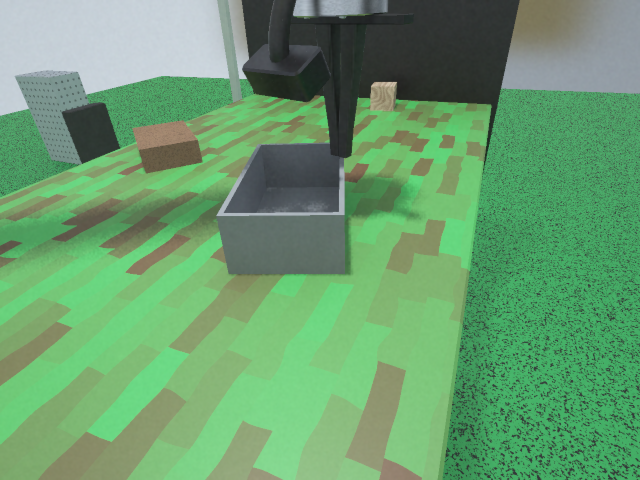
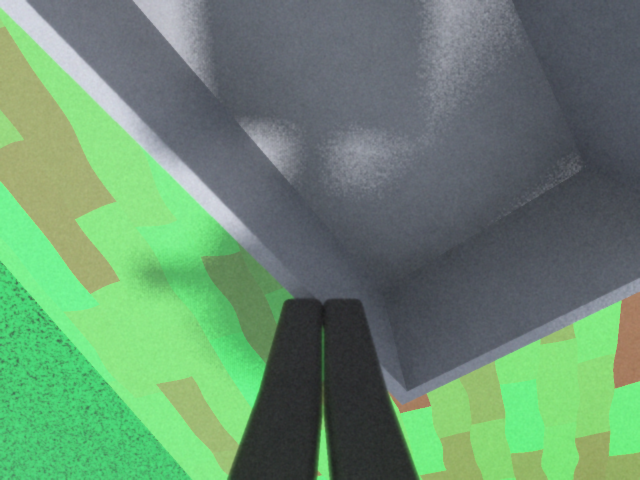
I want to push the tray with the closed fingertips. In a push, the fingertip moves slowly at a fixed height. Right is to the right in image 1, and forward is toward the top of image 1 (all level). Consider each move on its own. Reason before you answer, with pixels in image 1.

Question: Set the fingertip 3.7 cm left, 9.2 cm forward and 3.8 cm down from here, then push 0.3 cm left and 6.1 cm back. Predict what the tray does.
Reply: Center of mass: (295, 205)
Path: (306, 160) to (301, 180)
The line of the push goes through the center of mass.
That leaves almost no lever to turn it.
Answer: It slides along with almost no turn.

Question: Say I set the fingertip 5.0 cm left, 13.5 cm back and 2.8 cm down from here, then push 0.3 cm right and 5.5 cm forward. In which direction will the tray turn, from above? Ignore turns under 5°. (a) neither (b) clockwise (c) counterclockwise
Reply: Center of mass: (295, 205)
Path: (276, 267) to (286, 225)
Looking along the push, its line passes 0.1 cm left of the center of mass.
That leaves almost no lever to turn it.
Answer: a

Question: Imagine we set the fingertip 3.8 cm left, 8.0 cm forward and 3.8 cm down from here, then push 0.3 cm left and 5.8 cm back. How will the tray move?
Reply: Center of mass: (295, 205)
Path: (305, 163) to (301, 184)
The line of the push goes through the center of mass.
That leaves almost no lever to turn it.
Answer: It slides along with almost no turn.

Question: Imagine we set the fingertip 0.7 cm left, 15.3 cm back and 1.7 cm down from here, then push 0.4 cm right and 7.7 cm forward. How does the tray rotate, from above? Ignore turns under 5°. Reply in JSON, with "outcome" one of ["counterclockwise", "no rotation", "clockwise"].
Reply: Center of mass: (295, 205)
Path: (341, 269) to (341, 209)
Looking along the push, its line passes 4.2 cm right of the center of mass.
Pushing on the right turns it counterclockwise.
Answer: {"outcome": "counterclockwise"}

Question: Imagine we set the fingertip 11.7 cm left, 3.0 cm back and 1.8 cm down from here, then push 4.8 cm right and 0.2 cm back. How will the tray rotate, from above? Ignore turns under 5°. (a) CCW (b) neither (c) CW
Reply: Center of mass: (295, 205)
Path: (212, 190) to (265, 189)
The line of the push goes through the center of mass.
That leaves almost no lever to turn it.
Answer: b
